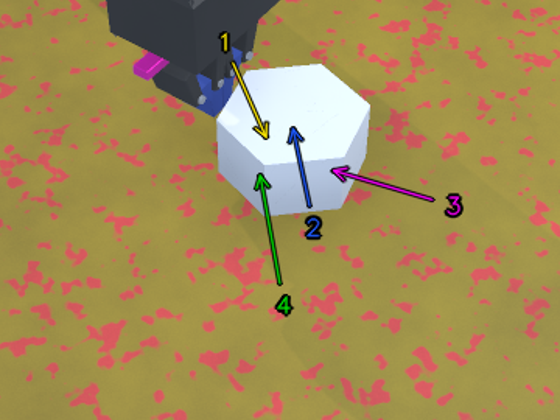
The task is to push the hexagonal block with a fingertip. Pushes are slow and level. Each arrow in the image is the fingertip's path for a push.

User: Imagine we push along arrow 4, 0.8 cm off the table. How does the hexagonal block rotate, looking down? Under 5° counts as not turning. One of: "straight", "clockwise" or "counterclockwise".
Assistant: clockwise
